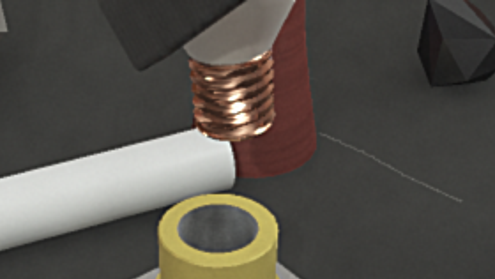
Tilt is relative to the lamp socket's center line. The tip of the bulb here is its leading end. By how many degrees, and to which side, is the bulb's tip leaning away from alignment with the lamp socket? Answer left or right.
4.5 degrees, right
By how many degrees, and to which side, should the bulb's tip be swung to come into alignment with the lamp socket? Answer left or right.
4.5 degrees, left
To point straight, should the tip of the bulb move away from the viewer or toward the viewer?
away
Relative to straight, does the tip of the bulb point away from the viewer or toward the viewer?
toward
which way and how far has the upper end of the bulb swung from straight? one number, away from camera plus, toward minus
+3.2°
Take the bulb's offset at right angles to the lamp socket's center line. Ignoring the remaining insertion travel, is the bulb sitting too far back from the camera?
Yes.
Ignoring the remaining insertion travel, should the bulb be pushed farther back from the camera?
No.
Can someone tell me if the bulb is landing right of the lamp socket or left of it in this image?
It's landing right of it.
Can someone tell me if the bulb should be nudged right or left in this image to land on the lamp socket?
It should be nudged left.
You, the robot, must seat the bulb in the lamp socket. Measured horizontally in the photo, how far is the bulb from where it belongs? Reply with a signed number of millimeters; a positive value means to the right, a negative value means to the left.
+3.3 mm
